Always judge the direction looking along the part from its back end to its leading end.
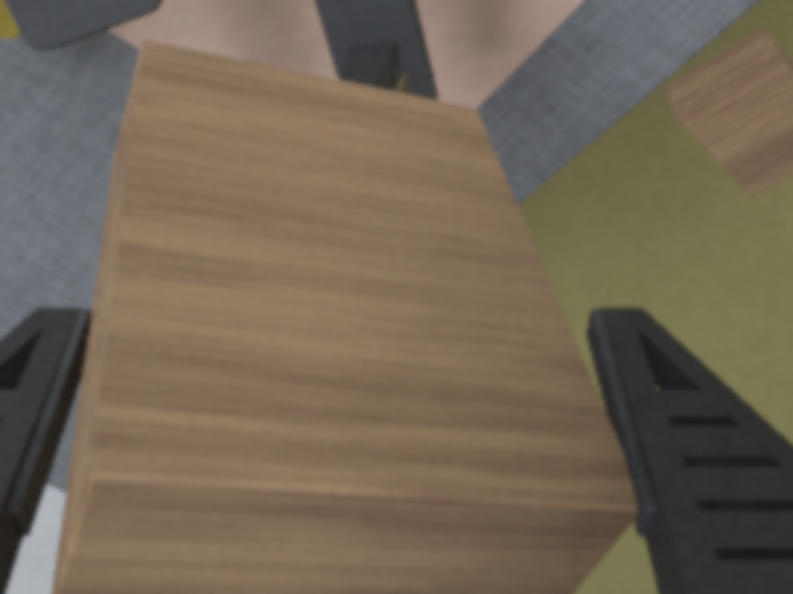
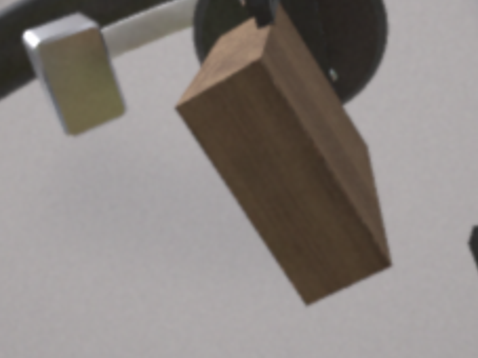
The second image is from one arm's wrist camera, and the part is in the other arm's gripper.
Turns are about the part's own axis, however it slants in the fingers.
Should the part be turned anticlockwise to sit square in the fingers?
Yes
